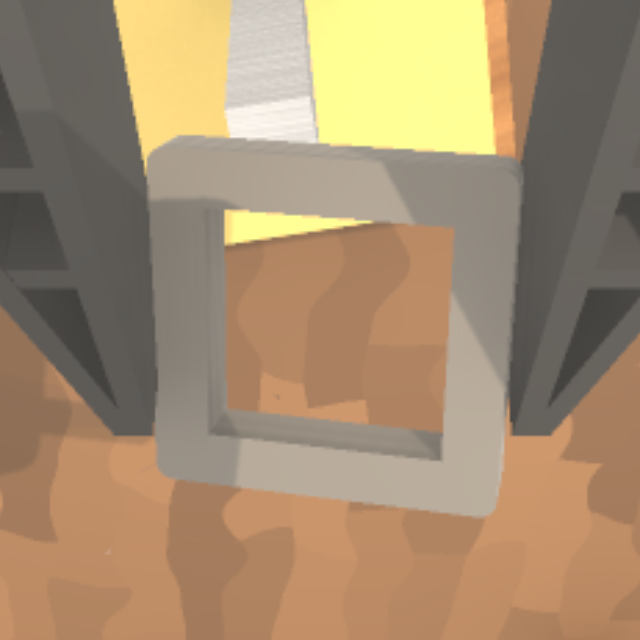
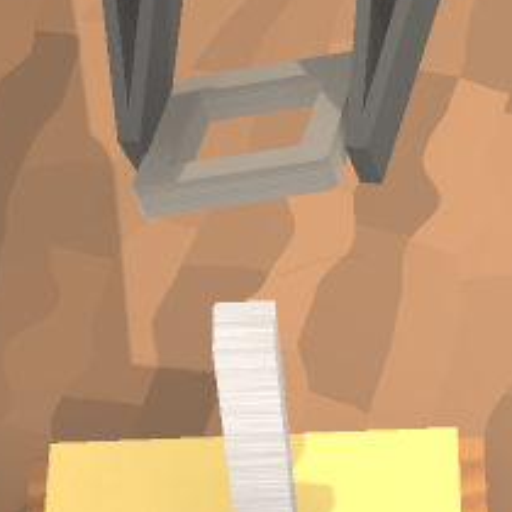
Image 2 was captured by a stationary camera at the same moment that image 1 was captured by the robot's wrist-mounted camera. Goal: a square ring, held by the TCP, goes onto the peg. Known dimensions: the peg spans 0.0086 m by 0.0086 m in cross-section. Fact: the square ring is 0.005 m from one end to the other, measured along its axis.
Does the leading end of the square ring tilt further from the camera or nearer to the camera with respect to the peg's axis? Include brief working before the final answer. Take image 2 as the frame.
If it were straight, the square ring would be seen about 45° from end-on
It's seen about 62° from end-on
Its rear end leans 62 - 45 = 17° further from the camera, so its leading end points nearer to the camera
Final answer: Nearer
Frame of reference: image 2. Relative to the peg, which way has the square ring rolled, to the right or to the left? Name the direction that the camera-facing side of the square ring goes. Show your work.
Across its leading end, its midline runs from [165, 163] to [356, 133]
Matched to the peg, that would run from [162, 171] to [357, 125]
So it's rolled about 8° to the left
Final answer: Left
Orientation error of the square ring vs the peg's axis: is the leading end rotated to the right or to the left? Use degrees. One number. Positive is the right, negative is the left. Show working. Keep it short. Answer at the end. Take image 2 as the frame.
Leading end at [259, 148]
10 mm back along its center line: [236, 84]
If it were straight, that would be at [253, 94]
The difference has a component of 15.8 px to the left
At about 7.74 px/mm, that's 15.8 / 7.74 = 2.0 mm
Its rear end leans asin(2.0 / 10) = 12° that way, so its leading end points to the right
Final answer: 12
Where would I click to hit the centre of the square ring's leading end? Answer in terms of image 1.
[338, 314]
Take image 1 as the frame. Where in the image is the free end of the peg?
[274, 142]
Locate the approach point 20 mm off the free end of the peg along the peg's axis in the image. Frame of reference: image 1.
[276, 237]
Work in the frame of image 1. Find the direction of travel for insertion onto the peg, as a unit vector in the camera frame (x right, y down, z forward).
[-0.05, -0.53, 0.84]
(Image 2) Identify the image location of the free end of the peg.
[244, 324]
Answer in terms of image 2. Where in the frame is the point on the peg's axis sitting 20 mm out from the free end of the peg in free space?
[232, 226]
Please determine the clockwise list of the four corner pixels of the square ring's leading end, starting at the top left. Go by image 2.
[187, 110], [373, 79], [337, 190], [141, 220]
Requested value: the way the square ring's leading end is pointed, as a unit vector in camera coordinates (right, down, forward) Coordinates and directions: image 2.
[0.29, 0.84, 0.47]
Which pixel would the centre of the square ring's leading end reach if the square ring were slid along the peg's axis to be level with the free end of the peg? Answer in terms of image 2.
[277, 321]
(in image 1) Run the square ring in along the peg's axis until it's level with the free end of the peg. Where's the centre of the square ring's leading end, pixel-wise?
[319, 131]
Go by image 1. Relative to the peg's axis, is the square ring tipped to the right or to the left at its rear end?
Left
